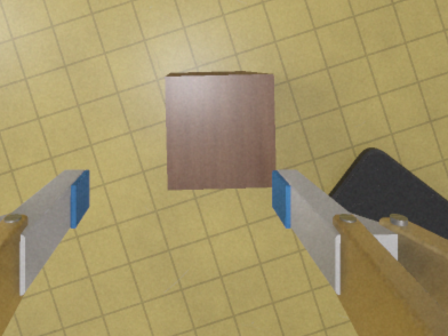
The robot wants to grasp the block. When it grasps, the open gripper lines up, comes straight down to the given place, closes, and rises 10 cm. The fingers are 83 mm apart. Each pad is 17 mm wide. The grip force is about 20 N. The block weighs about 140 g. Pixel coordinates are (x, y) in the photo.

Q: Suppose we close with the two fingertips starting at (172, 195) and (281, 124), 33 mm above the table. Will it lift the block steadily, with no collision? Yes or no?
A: No
